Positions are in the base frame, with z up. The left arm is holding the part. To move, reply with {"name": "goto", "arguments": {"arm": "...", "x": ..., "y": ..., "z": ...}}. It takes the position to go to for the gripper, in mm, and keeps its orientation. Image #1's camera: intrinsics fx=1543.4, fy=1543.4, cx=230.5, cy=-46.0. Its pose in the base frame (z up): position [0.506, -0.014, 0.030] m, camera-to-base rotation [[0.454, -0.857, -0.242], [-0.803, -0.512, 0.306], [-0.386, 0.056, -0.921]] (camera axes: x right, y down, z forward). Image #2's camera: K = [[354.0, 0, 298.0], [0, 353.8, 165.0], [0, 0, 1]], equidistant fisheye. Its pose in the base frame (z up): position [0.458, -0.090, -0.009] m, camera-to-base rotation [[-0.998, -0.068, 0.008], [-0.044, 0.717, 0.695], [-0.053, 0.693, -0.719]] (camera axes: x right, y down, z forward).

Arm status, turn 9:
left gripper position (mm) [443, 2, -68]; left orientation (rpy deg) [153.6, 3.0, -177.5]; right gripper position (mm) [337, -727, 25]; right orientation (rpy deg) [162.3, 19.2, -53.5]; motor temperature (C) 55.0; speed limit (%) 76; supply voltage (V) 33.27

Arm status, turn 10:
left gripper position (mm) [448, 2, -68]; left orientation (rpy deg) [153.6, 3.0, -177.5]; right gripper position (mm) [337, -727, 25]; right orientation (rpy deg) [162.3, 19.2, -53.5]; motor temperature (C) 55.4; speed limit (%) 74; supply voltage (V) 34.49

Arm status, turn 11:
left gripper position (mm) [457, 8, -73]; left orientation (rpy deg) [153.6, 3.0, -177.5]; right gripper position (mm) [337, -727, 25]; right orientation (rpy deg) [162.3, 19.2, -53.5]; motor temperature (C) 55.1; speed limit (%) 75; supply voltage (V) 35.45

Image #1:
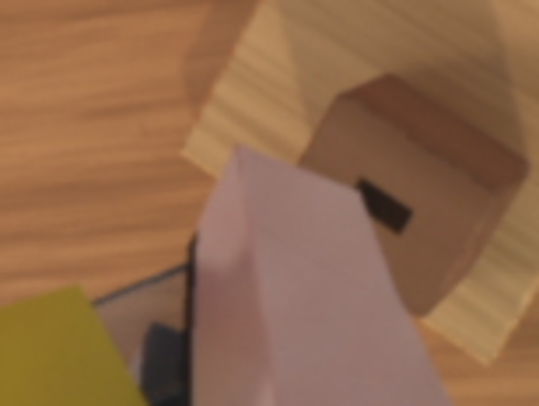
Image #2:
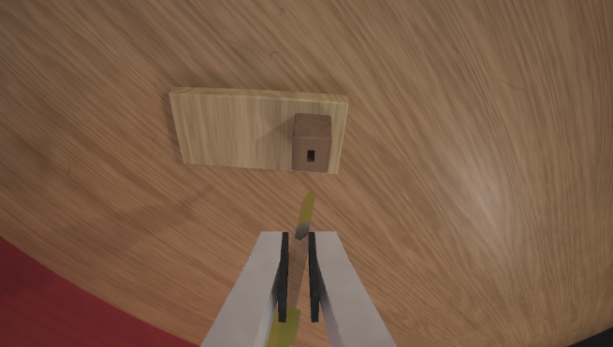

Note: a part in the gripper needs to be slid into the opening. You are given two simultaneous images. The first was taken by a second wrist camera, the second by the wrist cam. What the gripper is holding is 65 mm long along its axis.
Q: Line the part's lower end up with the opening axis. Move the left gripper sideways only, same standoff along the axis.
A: {"name": "goto", "arguments": {"arm": "left", "x": 457, "y": 10, "z": -73}}
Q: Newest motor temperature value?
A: 55.1 C
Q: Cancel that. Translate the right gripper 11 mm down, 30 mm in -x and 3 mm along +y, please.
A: {"name": "goto", "arguments": {"arm": "right", "x": 307, "y": -724, "z": 14}}
